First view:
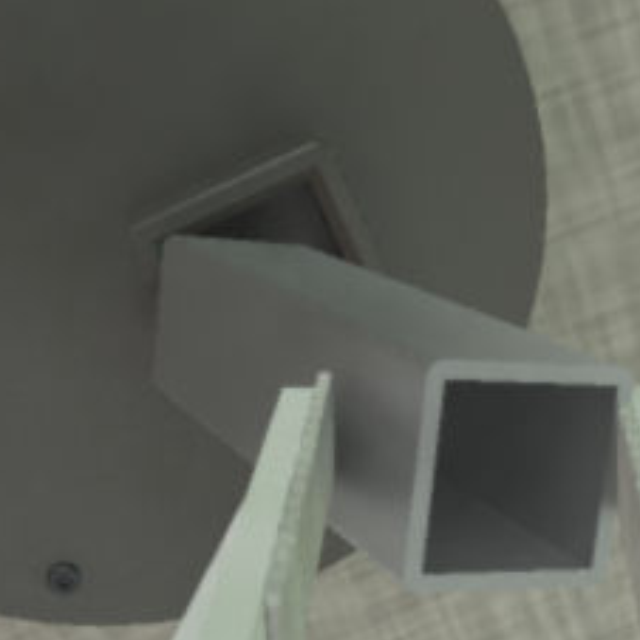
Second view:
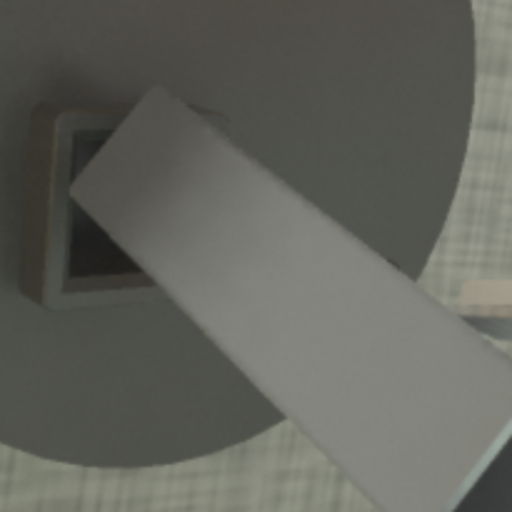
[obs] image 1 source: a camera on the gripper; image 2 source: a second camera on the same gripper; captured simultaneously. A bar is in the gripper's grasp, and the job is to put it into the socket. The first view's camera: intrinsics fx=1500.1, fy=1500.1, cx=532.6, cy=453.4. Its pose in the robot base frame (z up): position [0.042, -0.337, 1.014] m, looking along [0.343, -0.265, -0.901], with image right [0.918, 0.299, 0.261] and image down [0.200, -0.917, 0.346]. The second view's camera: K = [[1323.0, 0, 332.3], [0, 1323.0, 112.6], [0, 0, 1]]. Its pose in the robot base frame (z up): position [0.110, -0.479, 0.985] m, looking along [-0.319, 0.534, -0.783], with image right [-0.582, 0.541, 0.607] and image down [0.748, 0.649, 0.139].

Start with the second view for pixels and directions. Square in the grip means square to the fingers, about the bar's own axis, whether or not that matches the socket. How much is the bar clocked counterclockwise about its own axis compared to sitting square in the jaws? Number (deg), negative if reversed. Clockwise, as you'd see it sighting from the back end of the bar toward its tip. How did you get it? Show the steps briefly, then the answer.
Across its tip, its midline runs from (112, 225) to (199, 117)
Square in the fingers, that would run from (119, 228) to (193, 113)
So it's rolled about 8° clockwise
Answer: -8
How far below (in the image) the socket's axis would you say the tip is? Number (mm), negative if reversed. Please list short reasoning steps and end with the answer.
Tip at (156, 171), socket at (140, 209)
Gap along the axis ≈ 4.4 mm
Pushed straight in, it lands at (141, 166)
Its miss has a component of 41.0 px up in the image
Scale that way ≈ 6.77 px/mm
Offset = 41.0 / 6.77 = 6.1 mm
Answer: -6.1
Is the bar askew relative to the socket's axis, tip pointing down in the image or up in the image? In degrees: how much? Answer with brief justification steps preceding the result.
Tip at (156, 171)
50 mm back along its center line: (349, 342)
If it were straight, that would be at (372, 245)
The difference has a component of 99.0 px down in the image
At about 8.64 px/mm, that's 99.0 / 8.64 = 11.5 mm
Its back end leans asin(11.5 / 50) = 13° that way, so its tip points up in the image
Answer: Up, 13°
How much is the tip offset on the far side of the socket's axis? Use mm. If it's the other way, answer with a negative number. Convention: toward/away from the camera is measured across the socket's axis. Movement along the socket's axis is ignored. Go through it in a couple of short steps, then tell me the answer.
The second view: tip at (156, 171), socket at (140, 209)
The first view: tip at (233, 316), socket at (274, 283)
Let g be the gap along the axis, d the offset away from the second view's camera, and s the offset downward in the second view
s ≈ -6.1 mm
In the second view it looks 0.0 mm out along the axis: 0.53 g + 0.85 d + 0.02 s = 0.0
In the first view it looks 2.0 mm out along the axis: 0.26 g - 0.93 d + 0.27 s = 2.0
Solving: g = 4.5 mm, d = -2.7 mm
Answer: -2.7
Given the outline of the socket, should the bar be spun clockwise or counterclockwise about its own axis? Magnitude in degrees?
Counterclockwise, 33°
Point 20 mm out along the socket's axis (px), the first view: (291, 323)
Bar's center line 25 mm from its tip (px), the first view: (298, 353)
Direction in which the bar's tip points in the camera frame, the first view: [-0.47, -0.25, 0.85]
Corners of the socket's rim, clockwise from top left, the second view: (83, 142), (204, 141), (193, 272), (73, 281)
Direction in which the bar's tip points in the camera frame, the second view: [-0.55, -0.37, 0.75]
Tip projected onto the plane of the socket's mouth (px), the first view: (231, 308)
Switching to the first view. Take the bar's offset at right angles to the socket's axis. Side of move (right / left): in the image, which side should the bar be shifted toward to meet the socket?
Right
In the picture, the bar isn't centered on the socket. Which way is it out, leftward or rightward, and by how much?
Leftward, 6.5 mm
